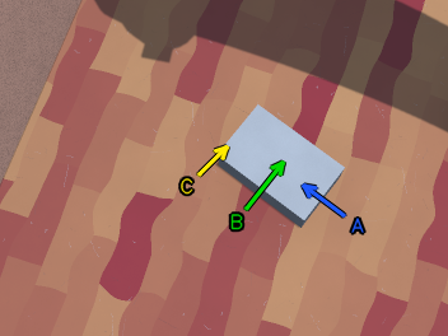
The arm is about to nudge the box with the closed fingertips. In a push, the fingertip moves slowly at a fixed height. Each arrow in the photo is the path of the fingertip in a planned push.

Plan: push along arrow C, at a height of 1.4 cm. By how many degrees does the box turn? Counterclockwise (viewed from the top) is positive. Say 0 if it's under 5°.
-14
